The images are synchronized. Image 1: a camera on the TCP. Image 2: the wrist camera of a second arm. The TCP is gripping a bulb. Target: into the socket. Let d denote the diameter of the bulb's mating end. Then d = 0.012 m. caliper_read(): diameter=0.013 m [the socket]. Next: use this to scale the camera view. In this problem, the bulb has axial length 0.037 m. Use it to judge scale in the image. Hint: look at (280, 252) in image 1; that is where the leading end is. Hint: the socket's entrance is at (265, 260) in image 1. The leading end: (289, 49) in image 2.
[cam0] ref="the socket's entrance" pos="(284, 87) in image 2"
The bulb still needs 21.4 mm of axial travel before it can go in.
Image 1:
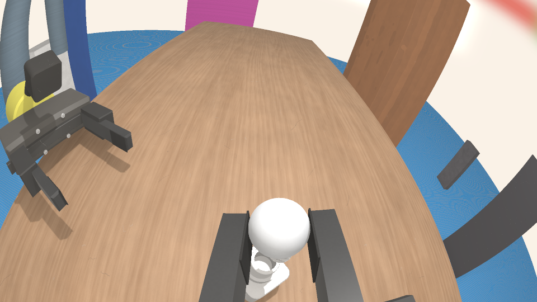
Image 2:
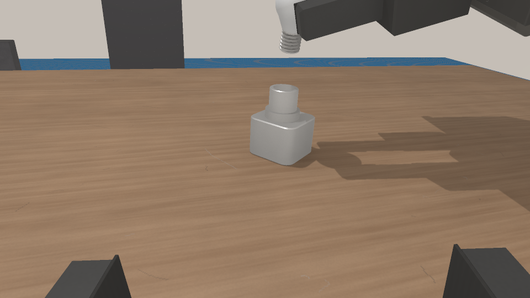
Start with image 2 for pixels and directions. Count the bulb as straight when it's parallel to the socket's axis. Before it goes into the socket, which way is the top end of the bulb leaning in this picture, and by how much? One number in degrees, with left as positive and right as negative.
-4.8°

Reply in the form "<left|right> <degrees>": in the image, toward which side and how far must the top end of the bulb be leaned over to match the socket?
left 4.8

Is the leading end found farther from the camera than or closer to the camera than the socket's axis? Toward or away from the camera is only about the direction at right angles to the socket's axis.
Farther

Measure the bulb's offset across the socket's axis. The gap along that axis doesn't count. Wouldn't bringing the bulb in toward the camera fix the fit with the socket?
Yes

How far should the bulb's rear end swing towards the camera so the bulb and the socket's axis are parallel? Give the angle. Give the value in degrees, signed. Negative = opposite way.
-15.2
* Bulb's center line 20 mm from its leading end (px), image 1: (279, 235)
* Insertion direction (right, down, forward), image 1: [-0.21, 0.72, 0.66]
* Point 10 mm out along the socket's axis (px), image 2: (285, 70)
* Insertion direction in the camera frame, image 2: [-0.05, 0.90, 0.43]
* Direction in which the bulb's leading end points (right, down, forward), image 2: [-0.12, 0.75, 0.65]
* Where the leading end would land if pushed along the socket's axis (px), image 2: (286, 86)
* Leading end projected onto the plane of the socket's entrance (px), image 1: (270, 264)
